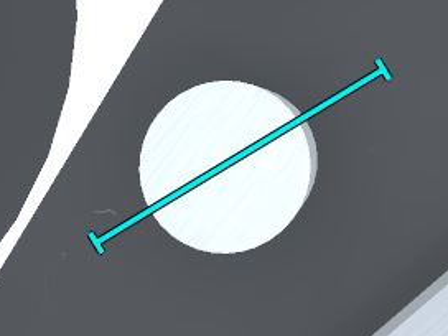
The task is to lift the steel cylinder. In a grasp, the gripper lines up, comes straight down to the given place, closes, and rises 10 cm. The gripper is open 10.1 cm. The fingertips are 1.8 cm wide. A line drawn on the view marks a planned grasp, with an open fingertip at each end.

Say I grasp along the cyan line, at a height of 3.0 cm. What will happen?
It's held firmly, and lifts cleanly.
